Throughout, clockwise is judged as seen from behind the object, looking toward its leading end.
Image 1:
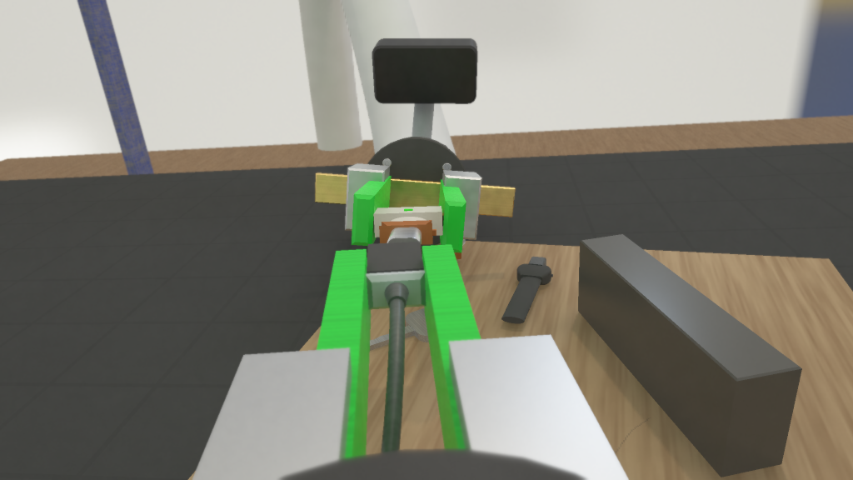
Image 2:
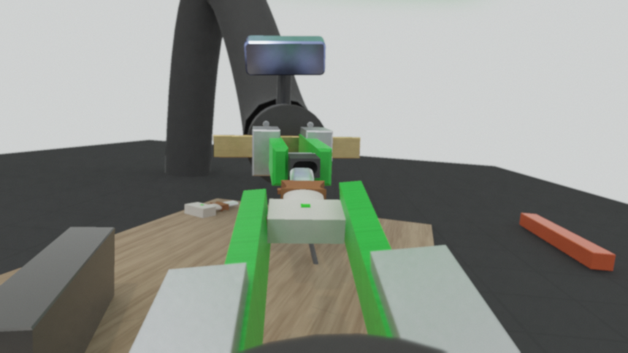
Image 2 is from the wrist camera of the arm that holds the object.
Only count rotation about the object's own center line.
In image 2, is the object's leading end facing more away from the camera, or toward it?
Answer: away
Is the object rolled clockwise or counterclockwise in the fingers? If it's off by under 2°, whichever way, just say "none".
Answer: clockwise
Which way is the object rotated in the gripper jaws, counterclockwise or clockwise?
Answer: clockwise
